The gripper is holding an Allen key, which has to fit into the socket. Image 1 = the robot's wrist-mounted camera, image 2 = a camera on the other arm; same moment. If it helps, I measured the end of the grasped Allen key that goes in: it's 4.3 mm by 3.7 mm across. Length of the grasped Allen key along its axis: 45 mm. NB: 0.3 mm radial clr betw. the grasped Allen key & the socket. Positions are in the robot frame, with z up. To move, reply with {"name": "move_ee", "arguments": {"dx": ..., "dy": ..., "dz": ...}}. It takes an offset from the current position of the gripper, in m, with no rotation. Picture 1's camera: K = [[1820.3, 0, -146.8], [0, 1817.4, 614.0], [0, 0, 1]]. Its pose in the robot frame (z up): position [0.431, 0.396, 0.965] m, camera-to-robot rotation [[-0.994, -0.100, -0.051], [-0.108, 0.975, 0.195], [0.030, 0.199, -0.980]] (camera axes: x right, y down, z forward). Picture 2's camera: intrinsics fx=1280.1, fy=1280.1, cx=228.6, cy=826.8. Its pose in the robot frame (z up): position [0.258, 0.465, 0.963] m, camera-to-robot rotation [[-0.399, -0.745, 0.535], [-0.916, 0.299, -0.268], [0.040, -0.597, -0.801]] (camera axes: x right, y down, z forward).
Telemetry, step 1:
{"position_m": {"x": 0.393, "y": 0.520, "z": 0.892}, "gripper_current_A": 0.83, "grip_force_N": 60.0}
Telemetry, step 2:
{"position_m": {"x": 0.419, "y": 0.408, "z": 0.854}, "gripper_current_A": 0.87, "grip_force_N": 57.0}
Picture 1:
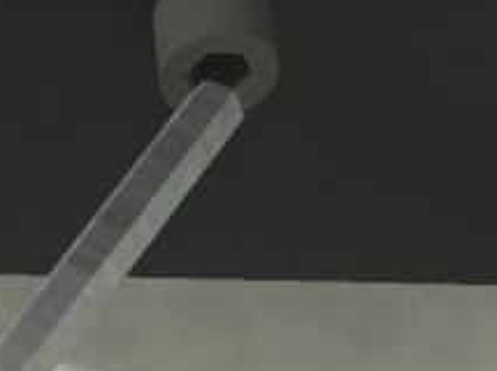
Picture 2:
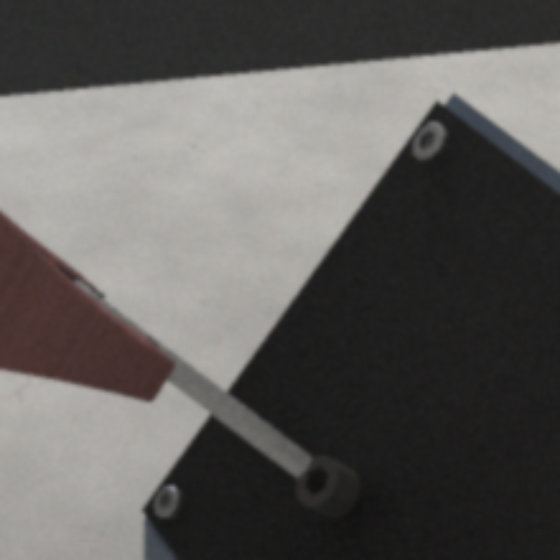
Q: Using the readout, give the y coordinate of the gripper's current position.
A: 0.408

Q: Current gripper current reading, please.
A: 0.87 A

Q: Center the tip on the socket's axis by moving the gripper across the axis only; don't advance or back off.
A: {"name": "move_ee", "arguments": {"dx": -0.001, "dy": 0.000, "dz": -0.001}}
